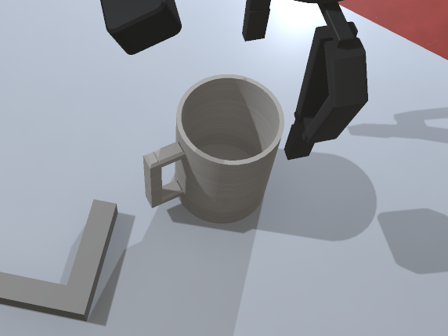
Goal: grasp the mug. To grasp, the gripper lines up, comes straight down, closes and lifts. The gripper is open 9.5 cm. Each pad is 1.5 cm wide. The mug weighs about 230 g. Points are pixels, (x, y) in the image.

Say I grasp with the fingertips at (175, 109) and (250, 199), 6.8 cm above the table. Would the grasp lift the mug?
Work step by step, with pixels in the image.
Way in: clear.
The fingers overlap it by 3.1 cm from their tips.
Width at the pads: 7.4 cm
Once gripped, the pads press on it about 10° from head-on.
Weight: about 230 g
Center of mass: (217, 159), 1.0 cm horizontally from the middle of where it's gripped
The pads can hold that.
Answer: Yes.
